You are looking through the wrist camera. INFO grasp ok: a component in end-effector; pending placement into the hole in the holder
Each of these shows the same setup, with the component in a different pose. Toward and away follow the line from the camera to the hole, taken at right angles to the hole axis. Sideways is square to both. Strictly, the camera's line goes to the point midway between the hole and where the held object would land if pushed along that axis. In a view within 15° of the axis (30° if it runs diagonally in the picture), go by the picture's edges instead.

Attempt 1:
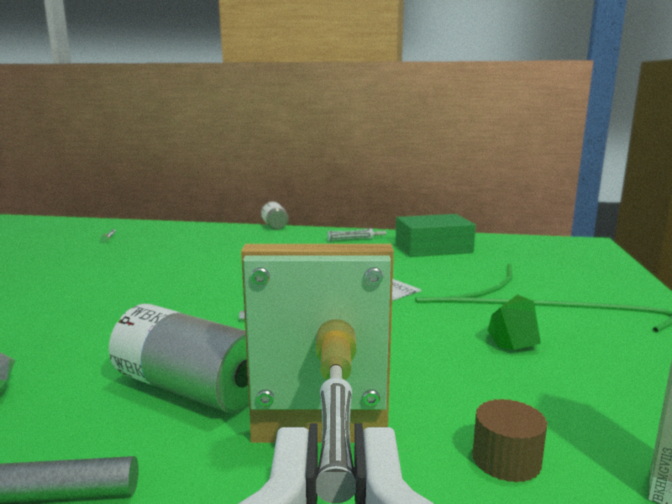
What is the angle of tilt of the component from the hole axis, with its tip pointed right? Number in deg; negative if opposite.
0
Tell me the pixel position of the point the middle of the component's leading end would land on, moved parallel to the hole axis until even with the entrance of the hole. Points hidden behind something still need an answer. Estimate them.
[336, 369]

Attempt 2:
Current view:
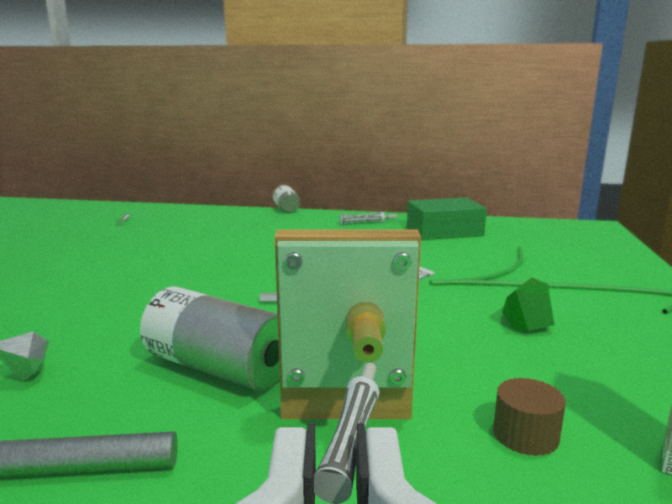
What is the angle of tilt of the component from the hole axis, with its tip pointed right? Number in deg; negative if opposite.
+13
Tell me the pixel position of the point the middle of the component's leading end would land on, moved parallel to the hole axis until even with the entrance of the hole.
[368, 349]

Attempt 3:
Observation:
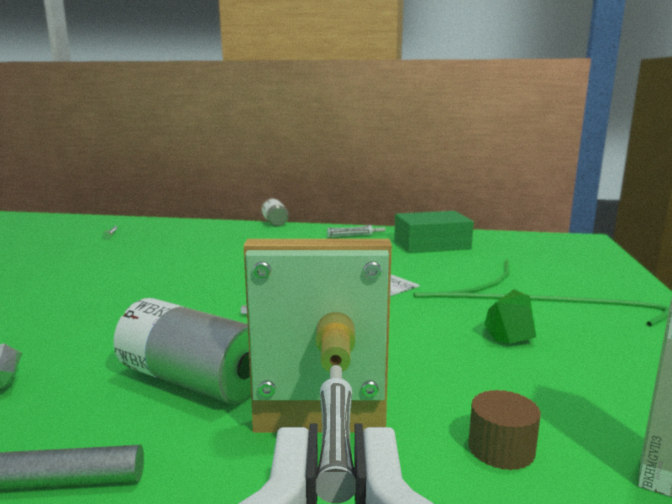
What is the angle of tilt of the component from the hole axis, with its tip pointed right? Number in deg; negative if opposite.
0
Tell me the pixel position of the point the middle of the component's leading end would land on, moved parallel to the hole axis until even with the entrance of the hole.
[335, 360]

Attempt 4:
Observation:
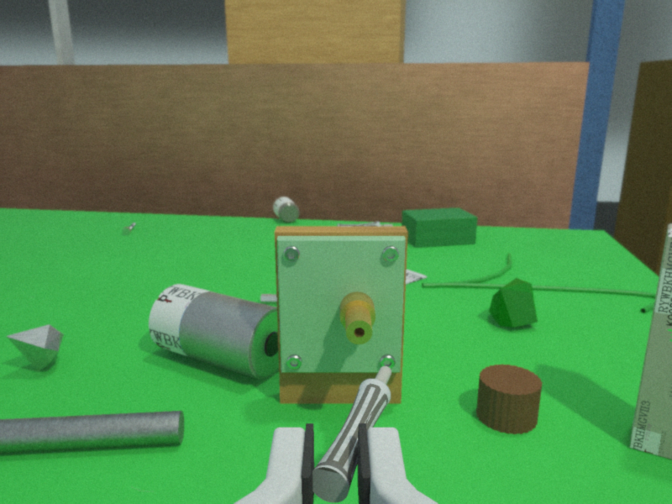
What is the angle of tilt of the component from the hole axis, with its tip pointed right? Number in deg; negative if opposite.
+19
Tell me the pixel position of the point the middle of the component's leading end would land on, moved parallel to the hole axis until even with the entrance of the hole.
[378, 328]

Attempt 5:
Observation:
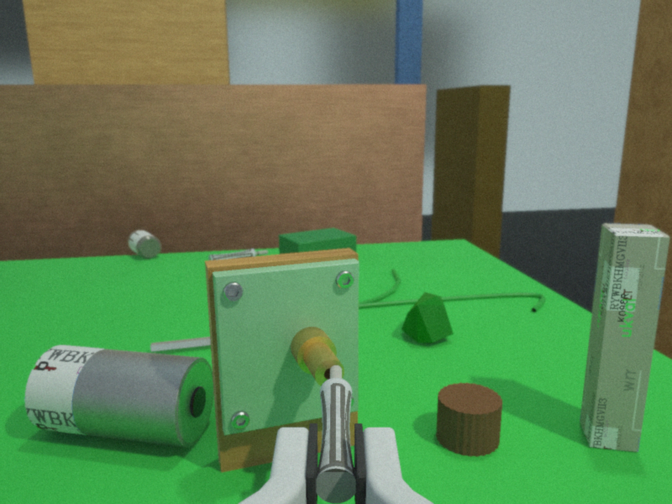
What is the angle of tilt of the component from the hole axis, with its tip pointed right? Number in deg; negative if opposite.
+17
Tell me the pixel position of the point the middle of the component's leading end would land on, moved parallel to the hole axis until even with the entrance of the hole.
[335, 369]

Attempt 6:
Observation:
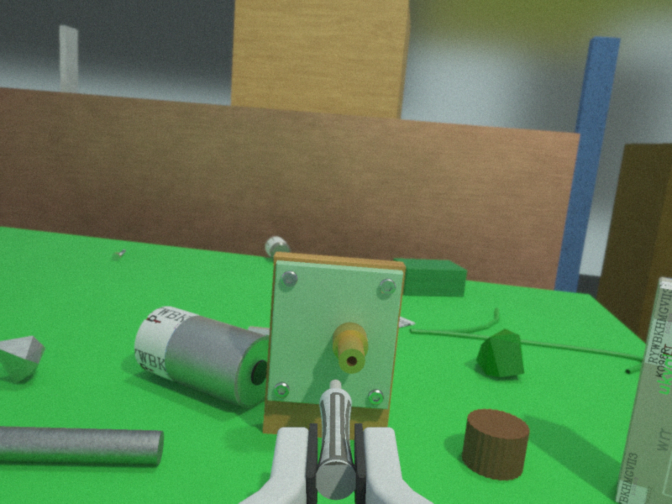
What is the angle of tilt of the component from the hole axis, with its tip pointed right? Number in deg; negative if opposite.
0
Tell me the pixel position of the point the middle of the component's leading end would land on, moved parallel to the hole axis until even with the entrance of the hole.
[334, 354]

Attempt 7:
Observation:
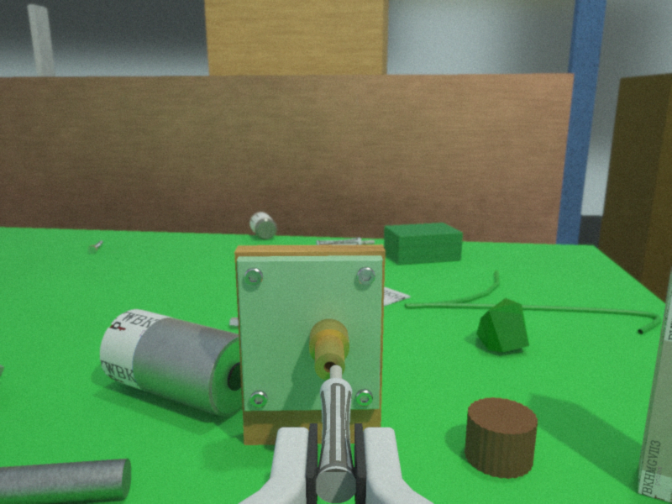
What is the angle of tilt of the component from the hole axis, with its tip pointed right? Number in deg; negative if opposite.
+2
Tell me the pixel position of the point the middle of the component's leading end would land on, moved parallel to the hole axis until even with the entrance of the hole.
[335, 366]

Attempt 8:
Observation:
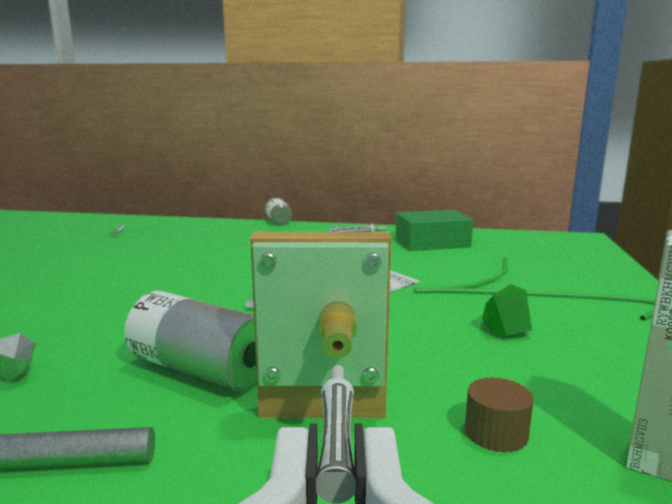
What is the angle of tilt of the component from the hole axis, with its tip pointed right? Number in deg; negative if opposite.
0
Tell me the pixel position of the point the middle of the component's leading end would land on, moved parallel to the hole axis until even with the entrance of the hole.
[337, 345]
